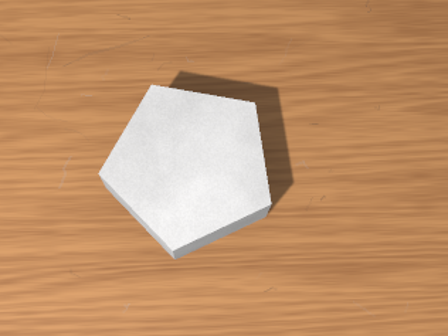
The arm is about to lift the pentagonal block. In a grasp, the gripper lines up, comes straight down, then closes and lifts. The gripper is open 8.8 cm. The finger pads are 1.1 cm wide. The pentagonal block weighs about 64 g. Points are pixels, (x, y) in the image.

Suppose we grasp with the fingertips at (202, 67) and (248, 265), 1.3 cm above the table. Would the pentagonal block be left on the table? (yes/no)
no
